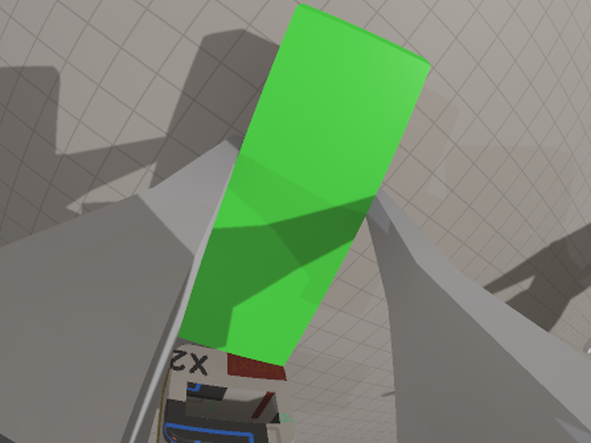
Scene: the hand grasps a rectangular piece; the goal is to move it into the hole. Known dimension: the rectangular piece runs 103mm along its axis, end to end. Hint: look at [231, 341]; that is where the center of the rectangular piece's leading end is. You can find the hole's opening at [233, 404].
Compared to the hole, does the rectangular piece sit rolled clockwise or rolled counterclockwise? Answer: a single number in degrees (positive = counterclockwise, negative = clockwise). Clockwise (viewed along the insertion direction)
-7.7

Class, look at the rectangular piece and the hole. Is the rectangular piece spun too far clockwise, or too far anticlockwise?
clockwise

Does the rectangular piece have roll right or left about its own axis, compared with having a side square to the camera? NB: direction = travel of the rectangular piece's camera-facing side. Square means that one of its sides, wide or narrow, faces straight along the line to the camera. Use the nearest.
Right

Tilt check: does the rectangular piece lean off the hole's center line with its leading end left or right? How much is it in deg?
Left, 1.4°

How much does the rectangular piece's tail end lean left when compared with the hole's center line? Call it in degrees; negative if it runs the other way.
-1.4

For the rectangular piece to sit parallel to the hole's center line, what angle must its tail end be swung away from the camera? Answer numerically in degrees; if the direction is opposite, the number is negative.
-4.6

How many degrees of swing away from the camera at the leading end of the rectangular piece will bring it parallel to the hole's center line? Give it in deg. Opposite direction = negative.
+4.6
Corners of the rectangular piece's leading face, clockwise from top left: [187, 315], [278, 341], [278, 365], [180, 337]
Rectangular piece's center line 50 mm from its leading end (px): [285, 219]
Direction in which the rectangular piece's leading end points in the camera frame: [-0.37, 0.92, 0.15]
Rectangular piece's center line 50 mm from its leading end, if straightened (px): [278, 223]
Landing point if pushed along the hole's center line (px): [209, 396]
